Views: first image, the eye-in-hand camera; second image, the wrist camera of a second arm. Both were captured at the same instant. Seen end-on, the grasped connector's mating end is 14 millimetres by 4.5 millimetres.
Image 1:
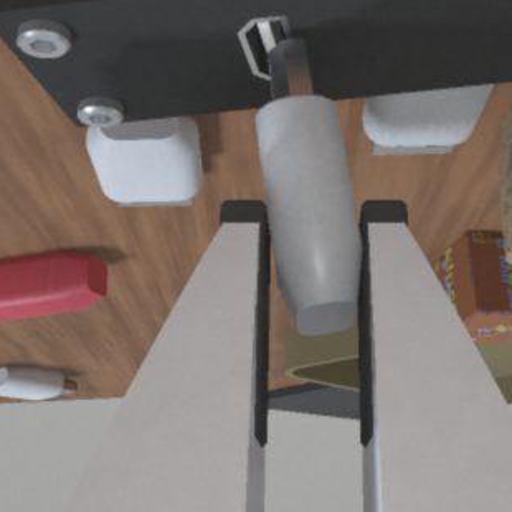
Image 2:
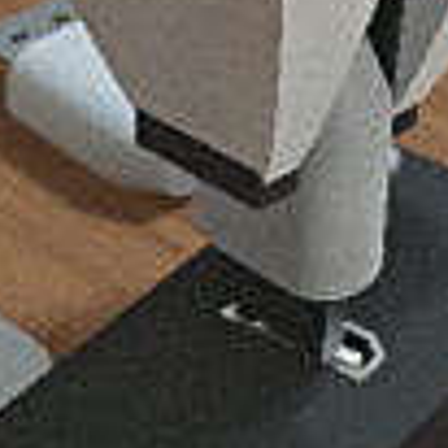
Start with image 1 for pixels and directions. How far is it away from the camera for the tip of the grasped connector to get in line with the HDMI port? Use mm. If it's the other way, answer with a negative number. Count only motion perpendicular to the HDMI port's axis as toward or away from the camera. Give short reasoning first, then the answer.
Image 1: tip at (286, 68), HDMI port at (270, 51)
Image 2: tip at (283, 317), HDMI port at (309, 329)
Let g be the gap along the axis, d the offset away from image 1's camera, and s the offset to the right in image 1
s ≈ 2.0 mm
In image 1 it looks 2.2 mm out along the axis: 0.86 g + 0.51 d = 2.2
In image 2 it looks -2.5 mm across the axis (right is positive): -0.78 d - 0.63 s = -2.5
Solving: g = 1.6 mm, d = 1.6 mm
So: -1.6
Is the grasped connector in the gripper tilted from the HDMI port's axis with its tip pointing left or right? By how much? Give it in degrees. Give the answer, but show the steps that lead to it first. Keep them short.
Tip at (286, 68)
30 mm back along its center line: (322, 291)
If it were straight, that would be at (297, 297)
The difference has a component of 25.1 px right
At about 8.74 px/mm, that's 25.1 / 8.74 = 2.9 mm
Its back end leans asin(2.9 / 30) = 6° that way, so its tip points left
So: left, 6°
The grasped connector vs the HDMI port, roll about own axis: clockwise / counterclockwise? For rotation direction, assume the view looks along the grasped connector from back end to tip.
clockwise
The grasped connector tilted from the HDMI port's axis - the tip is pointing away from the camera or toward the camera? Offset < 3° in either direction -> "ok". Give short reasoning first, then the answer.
If it were straight, the grasped connector would be seen about 61° from end-on
It's seen about 59° from end-on
Its back end leans 61 - 59 = 2° toward the camera, so its tip points away from the camera
So: ok
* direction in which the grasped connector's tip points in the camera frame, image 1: [-0.15, -0.89, 0.44]
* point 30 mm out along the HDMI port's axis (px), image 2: (334, 48)
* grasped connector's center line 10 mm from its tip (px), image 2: (286, 235)
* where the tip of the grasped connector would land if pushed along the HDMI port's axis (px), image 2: (282, 331)
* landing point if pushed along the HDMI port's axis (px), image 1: (286, 57)
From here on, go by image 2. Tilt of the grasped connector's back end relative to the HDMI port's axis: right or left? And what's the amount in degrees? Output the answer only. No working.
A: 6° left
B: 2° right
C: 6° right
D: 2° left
D
